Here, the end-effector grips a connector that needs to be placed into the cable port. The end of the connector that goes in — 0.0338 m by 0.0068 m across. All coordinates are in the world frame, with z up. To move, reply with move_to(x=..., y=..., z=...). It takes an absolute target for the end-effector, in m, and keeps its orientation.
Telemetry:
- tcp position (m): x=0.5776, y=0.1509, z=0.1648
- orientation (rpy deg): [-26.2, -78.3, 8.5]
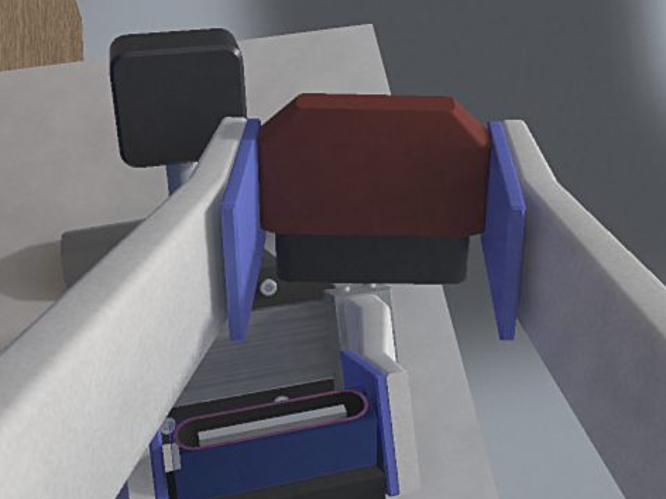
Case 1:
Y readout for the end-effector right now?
0.1509
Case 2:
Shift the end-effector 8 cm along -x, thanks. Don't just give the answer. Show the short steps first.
Now at x=0.5776, y=0.1509, z=0.1648
Move by x=-0.0800, y=0.0000, z=0.0000
x: 0.5776 - 0.0800 = 0.4976
y: 0.1509 + 0.0000 = 0.1509
z: 0.1648 + 0.0000 = 0.1648
Answer: move_to(x=0.4976, y=0.1509, z=0.1648)
